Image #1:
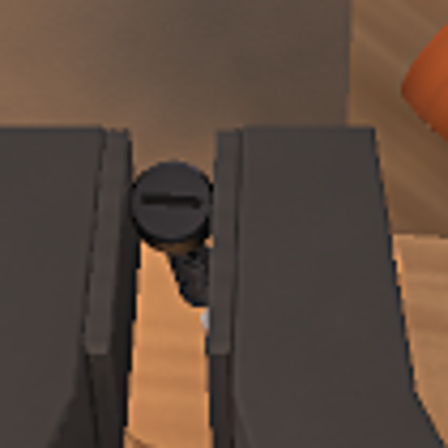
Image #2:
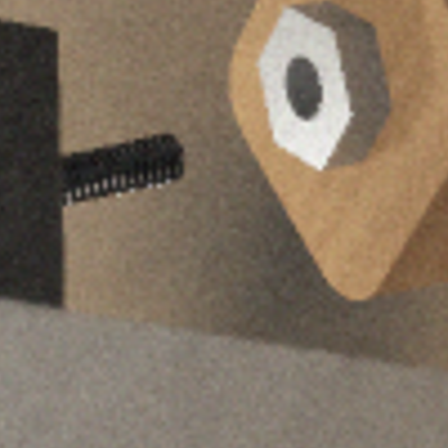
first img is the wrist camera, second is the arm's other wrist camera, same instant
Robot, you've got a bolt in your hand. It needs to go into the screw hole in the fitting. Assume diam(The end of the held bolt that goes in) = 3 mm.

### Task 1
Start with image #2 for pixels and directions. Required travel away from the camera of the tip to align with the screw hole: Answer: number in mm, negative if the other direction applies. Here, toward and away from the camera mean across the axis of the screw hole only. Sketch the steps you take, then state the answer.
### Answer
Image #2: tip at (173, 156), screw hole at (303, 88)
Image #1: tip at (199, 289), screw hole at (263, 321)
Let g be the gap along the axis, d the offset away from image #2's camera, and s the offset downward in image #2
s ≈ 2.7 mm
In image #2 it looks 8.1 mm out along the axis: 0.84 g + 0.54 d - 0.01 s = 8.1
In image #1 it looks -4.5 mm across the axis (right is positive): -0.69 d - 0.72 s = -4.5
Solving: g = 7.3 mm, d = 3.7 mm
Answer: -3.7
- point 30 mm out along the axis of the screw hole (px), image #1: (252, 188)
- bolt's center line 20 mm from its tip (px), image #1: (173, 206)
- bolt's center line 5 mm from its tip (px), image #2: (98, 173)
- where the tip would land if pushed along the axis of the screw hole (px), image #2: (277, 139)
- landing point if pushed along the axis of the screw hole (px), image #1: (204, 317)
